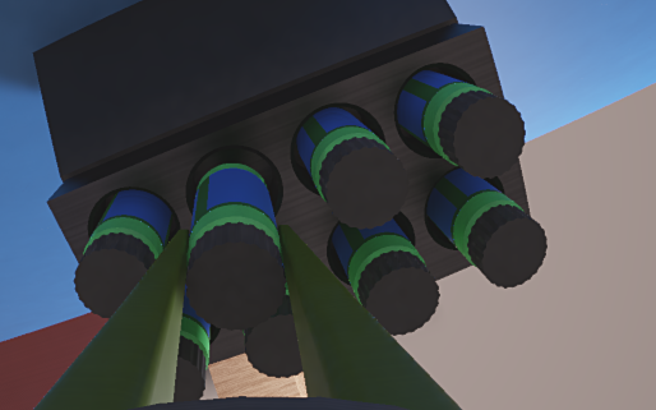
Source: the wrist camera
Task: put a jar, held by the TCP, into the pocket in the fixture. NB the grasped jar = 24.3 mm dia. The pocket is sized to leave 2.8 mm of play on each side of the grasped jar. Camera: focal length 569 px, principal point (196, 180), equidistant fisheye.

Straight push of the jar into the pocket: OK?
Yes. It's lined up and straight, so slide it straight in.
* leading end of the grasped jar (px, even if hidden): (232, 196)
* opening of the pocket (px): (234, 192)
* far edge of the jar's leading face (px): (233, 224)
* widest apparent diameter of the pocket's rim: 88 px
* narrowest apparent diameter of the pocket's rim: 83 px
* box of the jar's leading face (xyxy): [202, 167, 262, 224]
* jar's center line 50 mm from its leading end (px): (234, 260)
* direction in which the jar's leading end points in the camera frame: [0.05, -0.29, 0.96]
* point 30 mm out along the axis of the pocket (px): (236, 225)
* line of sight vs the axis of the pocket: 18 degrees
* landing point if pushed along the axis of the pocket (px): (232, 195)
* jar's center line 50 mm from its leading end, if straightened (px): (235, 260)
